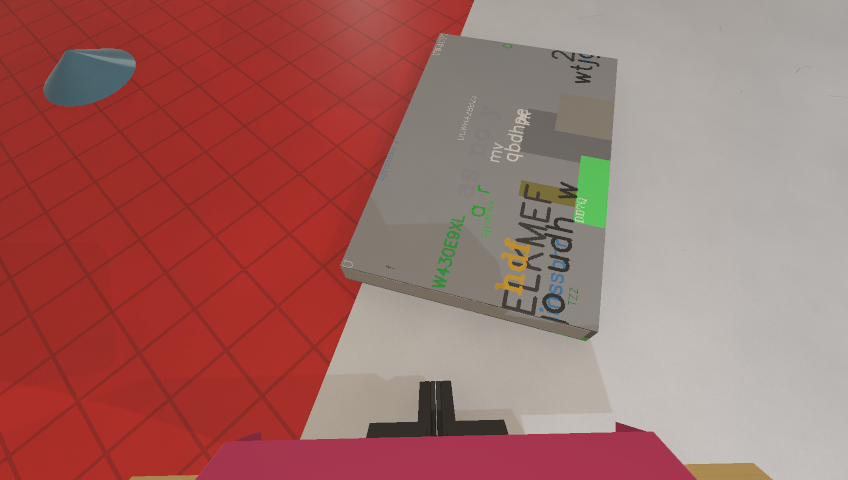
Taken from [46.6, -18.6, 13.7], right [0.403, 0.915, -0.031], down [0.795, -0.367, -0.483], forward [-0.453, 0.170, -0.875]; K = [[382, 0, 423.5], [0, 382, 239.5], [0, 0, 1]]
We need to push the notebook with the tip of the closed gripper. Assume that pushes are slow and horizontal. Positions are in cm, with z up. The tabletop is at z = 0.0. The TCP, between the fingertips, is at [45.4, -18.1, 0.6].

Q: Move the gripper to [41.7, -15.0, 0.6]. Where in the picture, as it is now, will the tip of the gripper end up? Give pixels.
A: [471, 270]

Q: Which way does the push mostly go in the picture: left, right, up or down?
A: up

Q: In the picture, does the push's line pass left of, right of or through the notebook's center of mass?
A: Through it

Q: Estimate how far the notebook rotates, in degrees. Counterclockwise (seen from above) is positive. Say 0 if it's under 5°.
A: 0

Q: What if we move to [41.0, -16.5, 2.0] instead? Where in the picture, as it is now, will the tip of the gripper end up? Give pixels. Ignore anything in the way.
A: [425, 252]

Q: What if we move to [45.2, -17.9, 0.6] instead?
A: [439, 396]

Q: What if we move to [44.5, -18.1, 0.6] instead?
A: [424, 376]
